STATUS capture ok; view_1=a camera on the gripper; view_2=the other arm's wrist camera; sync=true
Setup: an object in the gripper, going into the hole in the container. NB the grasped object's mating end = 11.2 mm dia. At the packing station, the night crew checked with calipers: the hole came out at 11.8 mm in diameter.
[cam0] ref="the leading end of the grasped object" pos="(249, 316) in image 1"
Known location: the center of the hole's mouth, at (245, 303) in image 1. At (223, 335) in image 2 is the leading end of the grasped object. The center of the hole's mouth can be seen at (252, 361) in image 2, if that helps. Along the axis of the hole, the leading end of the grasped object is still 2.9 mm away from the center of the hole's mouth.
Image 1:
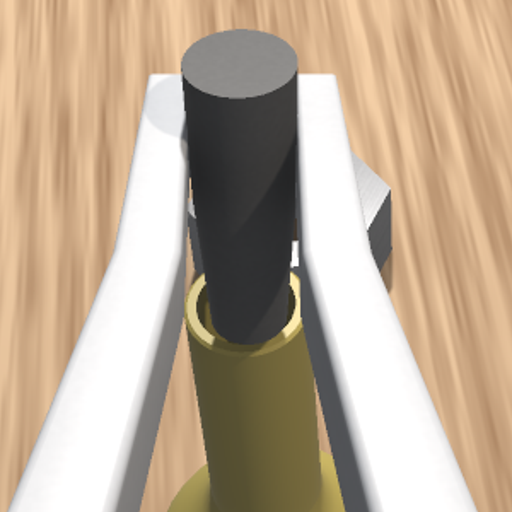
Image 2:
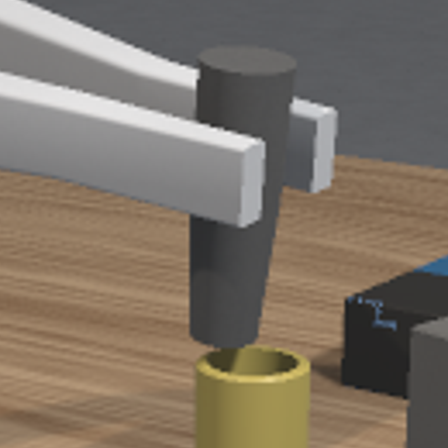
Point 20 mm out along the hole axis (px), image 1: (232, 186)
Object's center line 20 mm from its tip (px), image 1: (243, 182)
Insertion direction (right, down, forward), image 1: [0.07, 0.76, 0.65]
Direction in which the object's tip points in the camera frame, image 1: [0.03, 0.82, 0.57]
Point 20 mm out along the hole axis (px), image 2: (256, 207)
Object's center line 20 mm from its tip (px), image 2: (236, 185)
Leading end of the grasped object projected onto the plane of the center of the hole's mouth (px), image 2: (223, 357)
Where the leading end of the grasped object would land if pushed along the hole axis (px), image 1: (250, 332)

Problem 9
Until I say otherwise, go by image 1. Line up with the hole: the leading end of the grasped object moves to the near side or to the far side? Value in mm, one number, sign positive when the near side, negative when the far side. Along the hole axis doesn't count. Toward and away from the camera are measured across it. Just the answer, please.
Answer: -4.3

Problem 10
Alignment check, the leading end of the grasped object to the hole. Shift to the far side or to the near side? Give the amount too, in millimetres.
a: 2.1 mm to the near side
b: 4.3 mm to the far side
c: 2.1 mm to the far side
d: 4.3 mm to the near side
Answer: b

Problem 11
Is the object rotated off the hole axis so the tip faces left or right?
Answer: Left

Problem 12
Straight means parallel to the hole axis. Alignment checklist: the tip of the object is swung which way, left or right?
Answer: left

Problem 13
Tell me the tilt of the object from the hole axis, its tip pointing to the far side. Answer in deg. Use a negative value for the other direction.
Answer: -6

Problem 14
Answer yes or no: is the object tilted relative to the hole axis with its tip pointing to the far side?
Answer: No

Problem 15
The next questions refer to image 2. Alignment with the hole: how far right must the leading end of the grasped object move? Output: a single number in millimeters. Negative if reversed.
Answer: 3.8

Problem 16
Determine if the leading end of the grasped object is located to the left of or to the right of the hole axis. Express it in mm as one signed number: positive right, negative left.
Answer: -3.8
